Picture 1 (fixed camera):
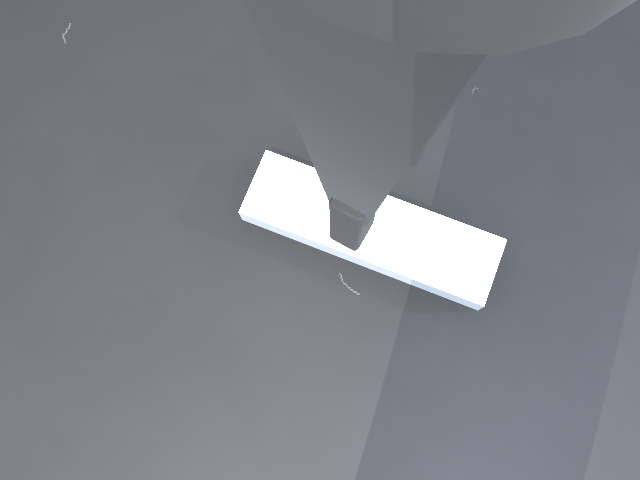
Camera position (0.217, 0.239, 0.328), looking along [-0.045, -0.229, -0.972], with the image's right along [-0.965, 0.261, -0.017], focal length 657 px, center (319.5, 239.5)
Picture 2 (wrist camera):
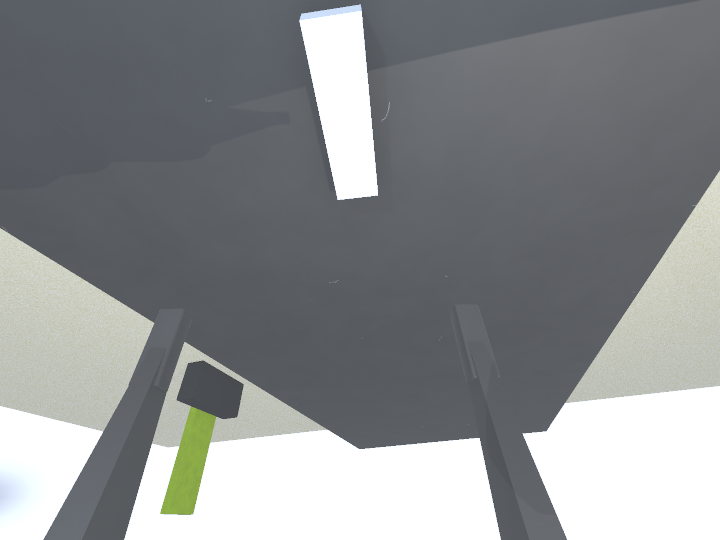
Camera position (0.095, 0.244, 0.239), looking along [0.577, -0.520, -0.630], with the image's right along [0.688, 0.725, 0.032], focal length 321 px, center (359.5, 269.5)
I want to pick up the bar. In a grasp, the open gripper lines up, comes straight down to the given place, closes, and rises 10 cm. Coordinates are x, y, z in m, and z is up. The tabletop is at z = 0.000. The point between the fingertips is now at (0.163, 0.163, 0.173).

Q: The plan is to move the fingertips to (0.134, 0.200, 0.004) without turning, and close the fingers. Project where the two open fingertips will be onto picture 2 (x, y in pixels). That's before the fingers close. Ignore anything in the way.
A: (255, 27) and (421, 30)

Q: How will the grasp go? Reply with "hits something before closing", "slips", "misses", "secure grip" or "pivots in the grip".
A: secure grip

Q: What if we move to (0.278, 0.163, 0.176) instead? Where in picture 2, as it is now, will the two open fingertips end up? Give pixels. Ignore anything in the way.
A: (385, 390) and (554, 385)

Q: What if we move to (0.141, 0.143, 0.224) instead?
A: (16, 474) and (387, 461)

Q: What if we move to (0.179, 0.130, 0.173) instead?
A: (191, 353) and (407, 349)

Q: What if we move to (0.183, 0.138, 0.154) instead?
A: (219, 313) and (420, 310)

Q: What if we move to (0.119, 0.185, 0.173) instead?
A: (58, 220) and (437, 217)

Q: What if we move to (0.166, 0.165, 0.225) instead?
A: (146, 476) and (502, 464)

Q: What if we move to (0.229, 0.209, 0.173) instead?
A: (394, 328) and (623, 324)

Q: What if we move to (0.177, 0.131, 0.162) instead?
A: (195, 329) and (404, 325)
